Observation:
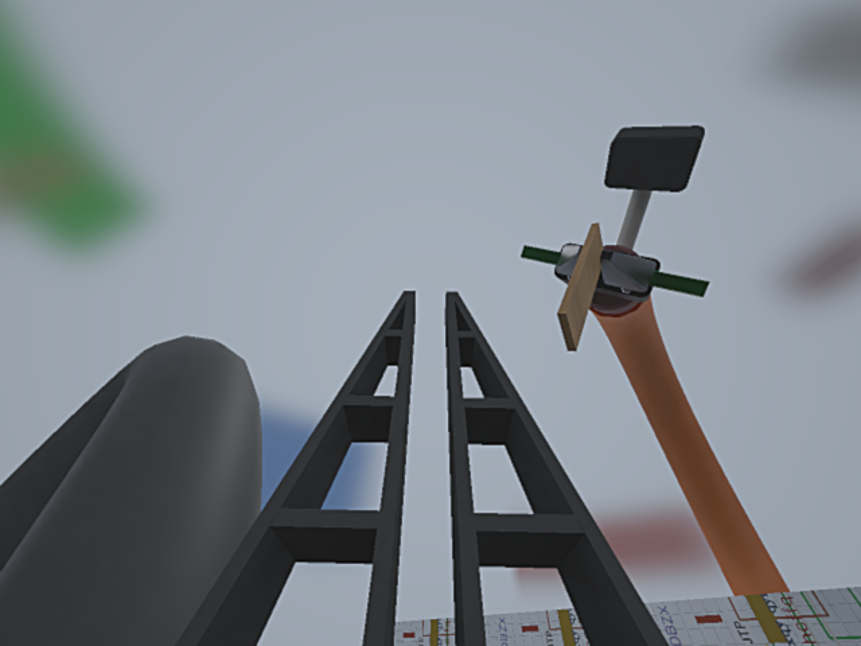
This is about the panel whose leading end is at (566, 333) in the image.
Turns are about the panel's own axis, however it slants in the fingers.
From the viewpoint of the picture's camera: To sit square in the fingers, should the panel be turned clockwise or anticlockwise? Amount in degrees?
18.9° clockwise
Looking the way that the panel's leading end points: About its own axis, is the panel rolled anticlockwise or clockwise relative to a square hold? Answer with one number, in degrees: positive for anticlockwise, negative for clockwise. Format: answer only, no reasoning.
-18.9
